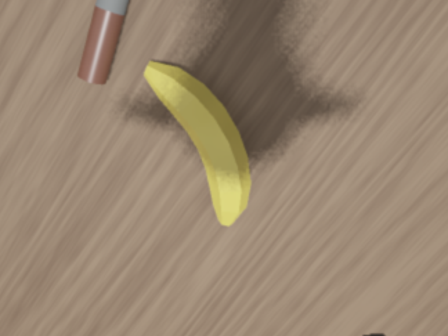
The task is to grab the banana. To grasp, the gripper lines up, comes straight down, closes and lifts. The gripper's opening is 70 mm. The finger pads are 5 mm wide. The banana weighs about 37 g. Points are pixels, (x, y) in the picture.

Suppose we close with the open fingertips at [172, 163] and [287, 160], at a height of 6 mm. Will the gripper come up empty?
No
